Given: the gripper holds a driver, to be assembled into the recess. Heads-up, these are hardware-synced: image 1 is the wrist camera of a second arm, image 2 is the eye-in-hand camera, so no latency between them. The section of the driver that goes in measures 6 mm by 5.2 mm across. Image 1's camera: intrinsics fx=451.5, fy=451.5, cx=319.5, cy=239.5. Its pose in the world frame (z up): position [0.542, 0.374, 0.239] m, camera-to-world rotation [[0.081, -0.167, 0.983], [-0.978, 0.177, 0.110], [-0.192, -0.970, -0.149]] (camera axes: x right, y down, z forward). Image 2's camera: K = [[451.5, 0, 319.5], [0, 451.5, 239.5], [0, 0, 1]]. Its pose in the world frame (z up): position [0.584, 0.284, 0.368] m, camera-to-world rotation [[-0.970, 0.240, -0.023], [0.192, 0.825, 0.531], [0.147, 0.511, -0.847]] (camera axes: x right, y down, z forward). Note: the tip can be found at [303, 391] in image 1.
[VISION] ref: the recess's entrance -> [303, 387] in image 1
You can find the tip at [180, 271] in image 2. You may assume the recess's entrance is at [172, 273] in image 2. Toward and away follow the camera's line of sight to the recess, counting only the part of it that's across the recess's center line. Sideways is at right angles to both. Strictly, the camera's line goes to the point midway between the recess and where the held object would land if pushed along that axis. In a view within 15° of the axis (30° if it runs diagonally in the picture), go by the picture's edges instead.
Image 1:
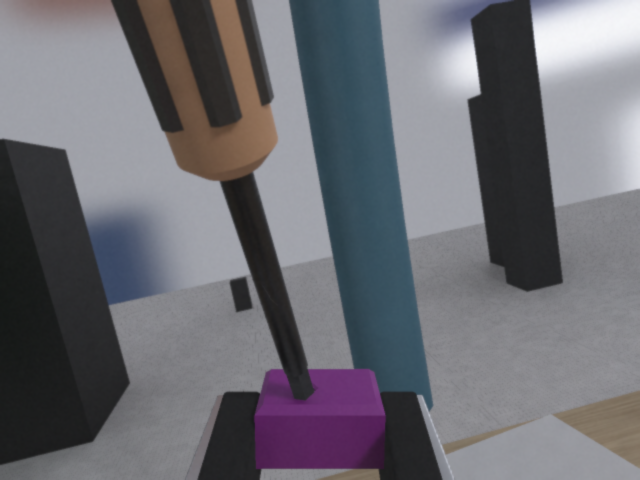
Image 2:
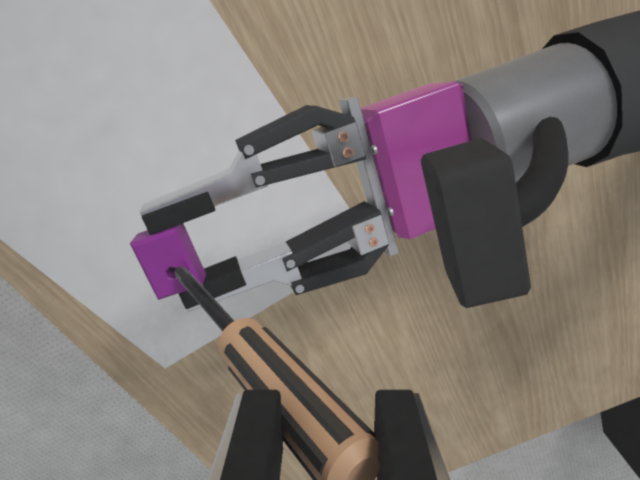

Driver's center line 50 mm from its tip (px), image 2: [222, 318]

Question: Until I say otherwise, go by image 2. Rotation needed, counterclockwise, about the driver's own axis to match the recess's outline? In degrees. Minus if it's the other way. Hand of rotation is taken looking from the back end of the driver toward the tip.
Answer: 16.6

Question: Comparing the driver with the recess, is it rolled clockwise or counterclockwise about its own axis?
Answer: Clockwise
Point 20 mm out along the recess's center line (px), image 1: [303, 314]
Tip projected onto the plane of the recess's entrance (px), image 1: [303, 396]

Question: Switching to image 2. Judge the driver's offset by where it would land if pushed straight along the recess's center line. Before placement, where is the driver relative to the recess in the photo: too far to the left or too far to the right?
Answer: It's too far to the right.

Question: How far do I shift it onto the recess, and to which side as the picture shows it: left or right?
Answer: 3.0 mm to the left
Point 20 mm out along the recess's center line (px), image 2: [163, 292]
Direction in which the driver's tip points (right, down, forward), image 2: [-0.56, -0.31, 0.77]

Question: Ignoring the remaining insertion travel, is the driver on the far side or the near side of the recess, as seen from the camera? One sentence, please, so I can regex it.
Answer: It is on the near side.
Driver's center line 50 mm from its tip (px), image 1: [253, 230]
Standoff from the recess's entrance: 1.2 mm
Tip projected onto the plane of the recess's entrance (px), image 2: [180, 270]

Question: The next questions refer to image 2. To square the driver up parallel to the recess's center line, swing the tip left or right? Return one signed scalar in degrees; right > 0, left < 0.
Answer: 25.3

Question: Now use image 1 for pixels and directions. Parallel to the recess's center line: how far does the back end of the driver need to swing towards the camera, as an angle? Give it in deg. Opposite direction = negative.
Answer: -26.2

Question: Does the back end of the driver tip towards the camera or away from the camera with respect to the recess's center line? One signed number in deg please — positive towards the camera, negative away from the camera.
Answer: 26.2
